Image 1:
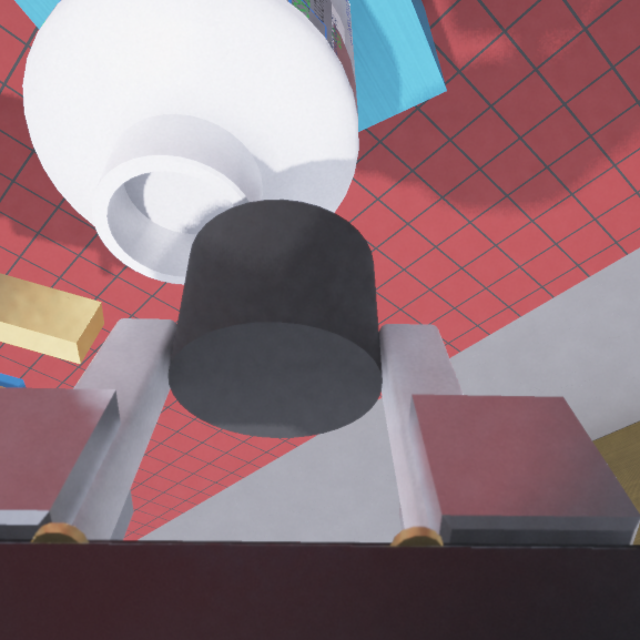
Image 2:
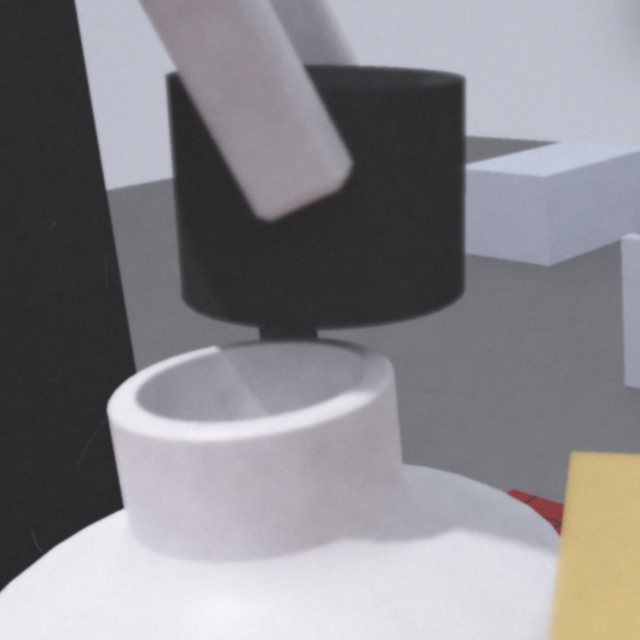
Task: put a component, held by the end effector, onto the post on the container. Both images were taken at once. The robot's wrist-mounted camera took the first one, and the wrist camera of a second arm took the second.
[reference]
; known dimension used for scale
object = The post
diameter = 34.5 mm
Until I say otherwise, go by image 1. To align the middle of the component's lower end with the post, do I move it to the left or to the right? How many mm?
23.4 mm left
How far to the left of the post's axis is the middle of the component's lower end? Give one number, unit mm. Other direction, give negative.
-23.4
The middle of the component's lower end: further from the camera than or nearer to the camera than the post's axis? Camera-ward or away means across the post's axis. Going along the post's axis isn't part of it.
further
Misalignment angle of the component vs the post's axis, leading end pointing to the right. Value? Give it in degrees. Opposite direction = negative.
-1
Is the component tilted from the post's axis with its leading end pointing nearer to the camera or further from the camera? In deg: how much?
4° nearer
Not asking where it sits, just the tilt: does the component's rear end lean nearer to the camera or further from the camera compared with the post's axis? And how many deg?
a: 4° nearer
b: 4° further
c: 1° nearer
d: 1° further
b
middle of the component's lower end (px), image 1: (282, 269)
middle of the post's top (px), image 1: (175, 228)
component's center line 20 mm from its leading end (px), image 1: (278, 344)
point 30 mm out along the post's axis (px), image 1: (149, 335)
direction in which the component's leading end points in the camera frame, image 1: [-0.01, -0.79, 0.61]
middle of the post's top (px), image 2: (254, 379)
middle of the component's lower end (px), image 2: (326, 289)
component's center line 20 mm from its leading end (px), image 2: (321, 149)
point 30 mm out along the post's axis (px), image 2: (222, 138)
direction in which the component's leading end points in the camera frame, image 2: [-0.02, 0.96, 0.29]
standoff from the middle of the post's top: 4.9 mm
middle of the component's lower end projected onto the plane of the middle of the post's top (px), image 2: (330, 322)
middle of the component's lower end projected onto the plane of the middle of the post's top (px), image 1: (283, 254)
